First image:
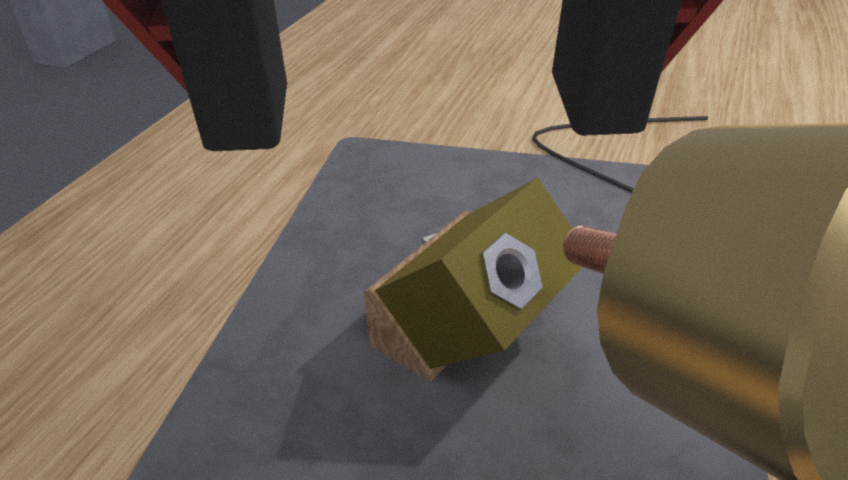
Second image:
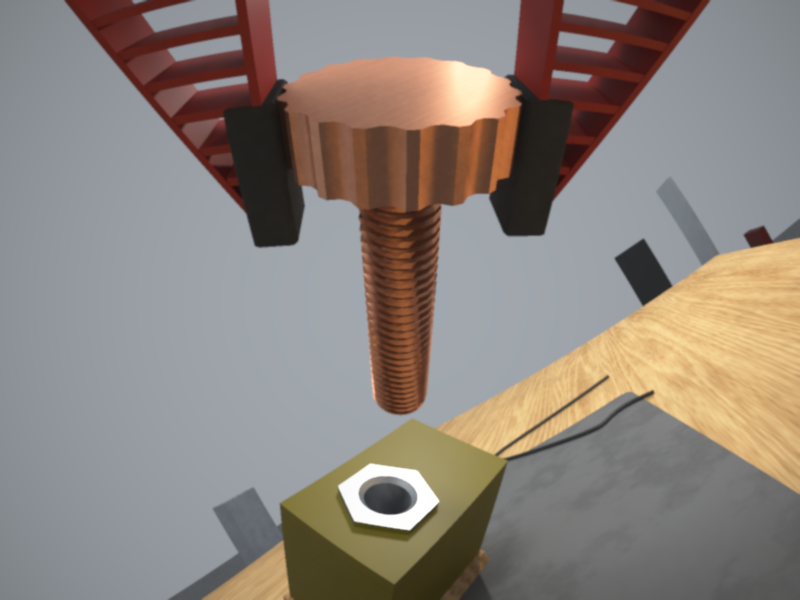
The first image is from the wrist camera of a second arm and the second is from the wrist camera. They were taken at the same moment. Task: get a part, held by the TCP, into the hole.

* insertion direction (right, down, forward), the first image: [-0.53, 0.28, 0.80]
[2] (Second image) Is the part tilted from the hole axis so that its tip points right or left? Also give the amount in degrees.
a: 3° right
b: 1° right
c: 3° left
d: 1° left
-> a
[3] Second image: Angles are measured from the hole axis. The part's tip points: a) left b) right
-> b
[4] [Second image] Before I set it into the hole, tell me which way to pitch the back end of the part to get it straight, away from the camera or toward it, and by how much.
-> Away from the camera by 29°
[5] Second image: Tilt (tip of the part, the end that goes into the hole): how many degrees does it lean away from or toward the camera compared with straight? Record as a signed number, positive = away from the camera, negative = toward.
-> 29°
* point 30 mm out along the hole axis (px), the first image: [559, 252]
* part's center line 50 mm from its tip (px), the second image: [400, 264]
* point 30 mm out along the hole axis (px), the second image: [396, 424]
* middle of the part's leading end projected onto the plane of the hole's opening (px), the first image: [513, 270]
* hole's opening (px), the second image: [388, 494]
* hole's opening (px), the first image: [513, 270]
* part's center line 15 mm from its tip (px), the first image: [599, 250]
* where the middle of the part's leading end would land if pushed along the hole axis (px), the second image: [388, 494]
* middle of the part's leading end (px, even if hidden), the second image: [400, 393]
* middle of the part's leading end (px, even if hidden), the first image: [578, 245]
